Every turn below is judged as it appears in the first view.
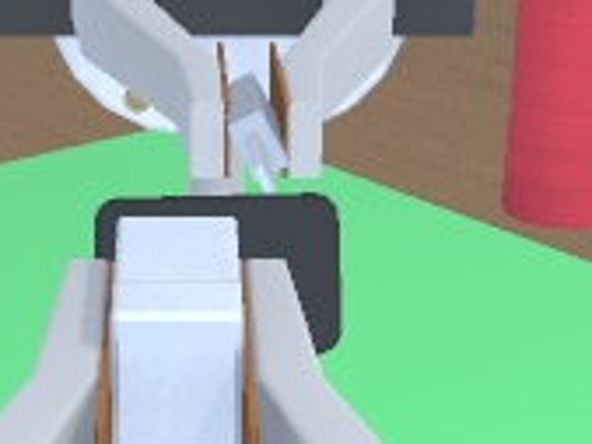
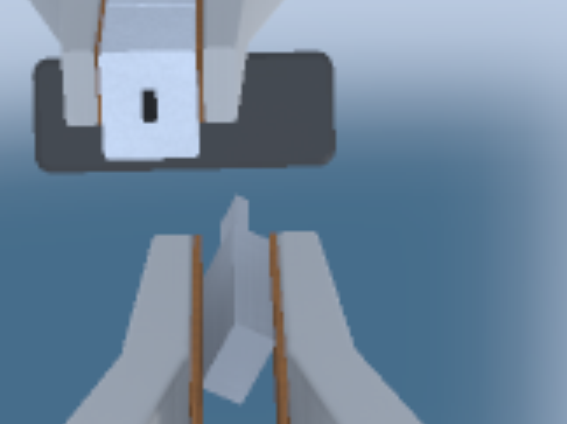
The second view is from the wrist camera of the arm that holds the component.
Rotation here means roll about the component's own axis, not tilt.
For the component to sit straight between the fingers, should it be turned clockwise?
Yes

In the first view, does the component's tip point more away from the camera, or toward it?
Toward

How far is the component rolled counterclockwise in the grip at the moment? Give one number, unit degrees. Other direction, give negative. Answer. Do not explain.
28
